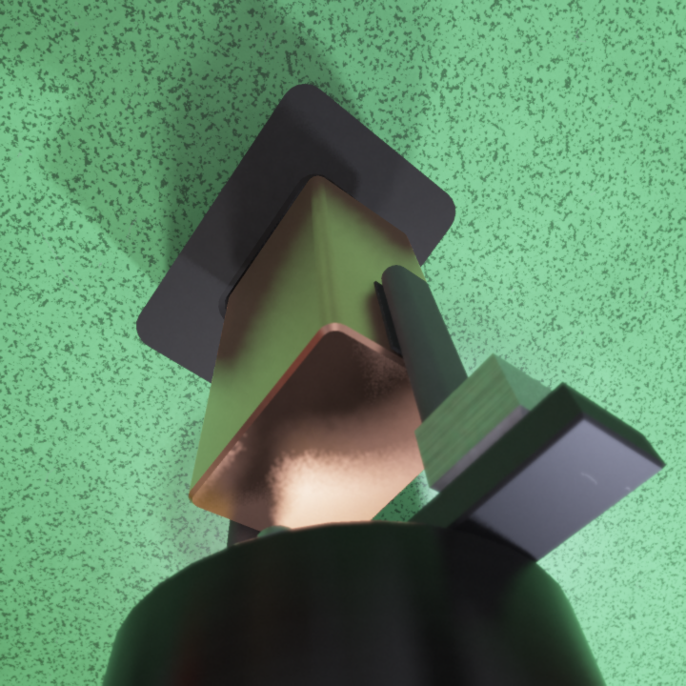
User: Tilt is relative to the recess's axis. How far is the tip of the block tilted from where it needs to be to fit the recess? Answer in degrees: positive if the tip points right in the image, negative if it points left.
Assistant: +4°
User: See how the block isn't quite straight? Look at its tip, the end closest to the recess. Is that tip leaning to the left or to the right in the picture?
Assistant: Right
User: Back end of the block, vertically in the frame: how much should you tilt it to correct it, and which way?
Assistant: 17°, up
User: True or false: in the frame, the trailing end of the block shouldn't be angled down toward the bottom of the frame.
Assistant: True
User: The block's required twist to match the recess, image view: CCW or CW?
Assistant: CW
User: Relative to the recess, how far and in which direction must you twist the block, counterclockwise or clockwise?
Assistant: Twist it 2° clockwise.
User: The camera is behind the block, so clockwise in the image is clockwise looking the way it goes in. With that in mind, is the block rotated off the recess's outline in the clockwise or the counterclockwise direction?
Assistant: It's rotated off in the counterclockwise direction.
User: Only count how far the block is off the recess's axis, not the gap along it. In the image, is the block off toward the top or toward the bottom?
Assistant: Top
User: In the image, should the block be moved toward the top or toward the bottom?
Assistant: Bottom
